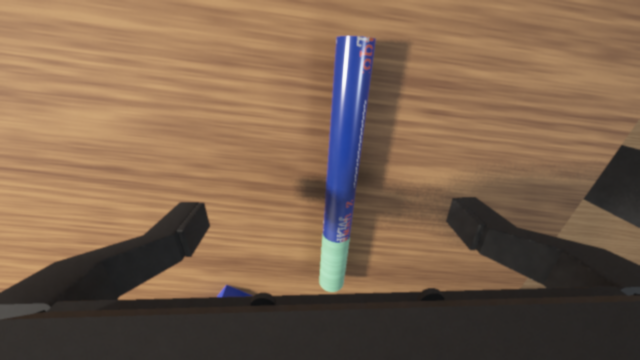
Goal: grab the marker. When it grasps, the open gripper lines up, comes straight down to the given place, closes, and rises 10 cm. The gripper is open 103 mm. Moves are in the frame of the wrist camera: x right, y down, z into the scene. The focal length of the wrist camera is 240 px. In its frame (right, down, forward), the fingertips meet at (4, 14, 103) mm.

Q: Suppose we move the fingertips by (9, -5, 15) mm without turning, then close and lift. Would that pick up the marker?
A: No.

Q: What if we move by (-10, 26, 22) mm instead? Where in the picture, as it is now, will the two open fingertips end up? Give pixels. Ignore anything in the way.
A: (208, 257) and (407, 253)

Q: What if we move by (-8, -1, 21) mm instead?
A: (211, 205) and (410, 201)

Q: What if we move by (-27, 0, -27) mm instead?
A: (79, 226) and (409, 220)

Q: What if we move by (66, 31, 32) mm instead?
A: (354, 261) and (534, 257)

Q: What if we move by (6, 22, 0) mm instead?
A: (221, 265) and (462, 259)
